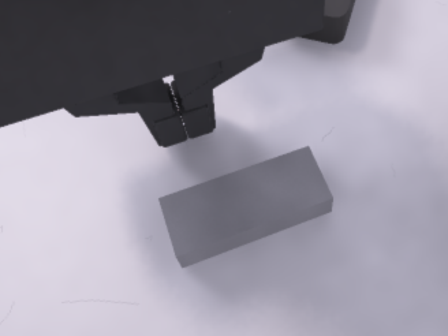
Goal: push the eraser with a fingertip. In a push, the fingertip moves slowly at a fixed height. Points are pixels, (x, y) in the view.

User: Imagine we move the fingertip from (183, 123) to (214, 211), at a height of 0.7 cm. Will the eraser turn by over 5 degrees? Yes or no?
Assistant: Yes

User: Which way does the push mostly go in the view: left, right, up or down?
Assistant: down
